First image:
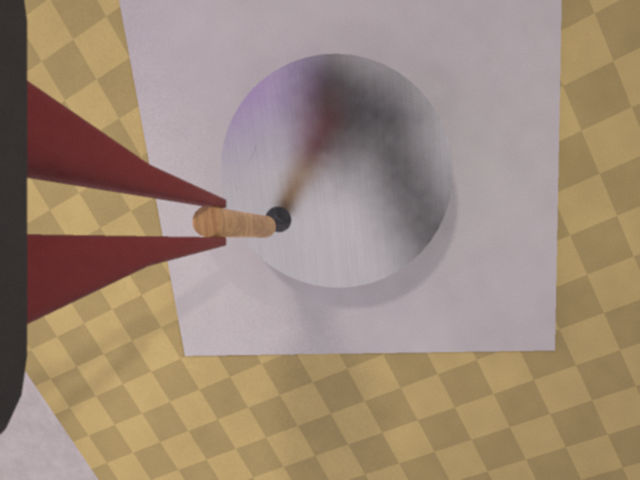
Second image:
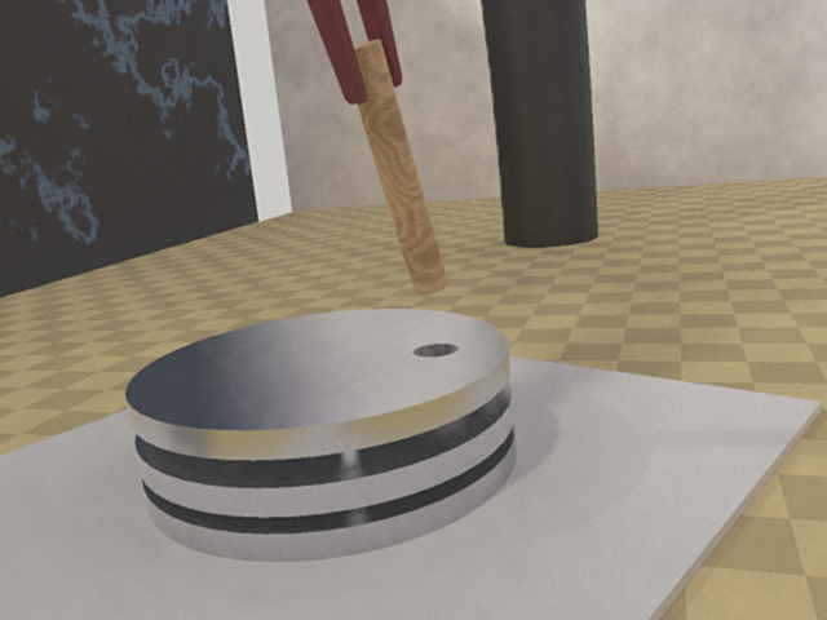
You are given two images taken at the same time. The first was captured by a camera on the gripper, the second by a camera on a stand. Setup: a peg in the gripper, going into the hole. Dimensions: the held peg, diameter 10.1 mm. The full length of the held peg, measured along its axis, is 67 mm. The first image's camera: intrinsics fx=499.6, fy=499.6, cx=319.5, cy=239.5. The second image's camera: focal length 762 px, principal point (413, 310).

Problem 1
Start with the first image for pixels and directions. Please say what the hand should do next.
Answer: Tilt the peg's tail end 15 degrees toward the bottom of the picture, pivoting on its tip. Move the peg 2 mm to the right. Then push it straight in.
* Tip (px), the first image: (264, 226)
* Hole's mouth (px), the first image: (278, 219)
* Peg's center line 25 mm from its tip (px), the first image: (247, 225)
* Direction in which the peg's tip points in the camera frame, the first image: [0.17, 0.00, 0.98]
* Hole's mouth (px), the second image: (435, 350)
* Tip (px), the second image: (431, 286)
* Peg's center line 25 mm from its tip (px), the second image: (406, 204)
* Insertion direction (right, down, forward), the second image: [0.09, 0.97, 0.24]
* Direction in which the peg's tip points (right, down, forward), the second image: [0.27, 0.87, 0.41]
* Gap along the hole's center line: 19 mm
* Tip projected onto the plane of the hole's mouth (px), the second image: (437, 351)
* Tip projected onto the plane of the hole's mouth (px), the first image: (275, 217)
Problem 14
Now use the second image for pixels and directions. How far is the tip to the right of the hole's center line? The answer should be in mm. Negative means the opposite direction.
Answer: 0
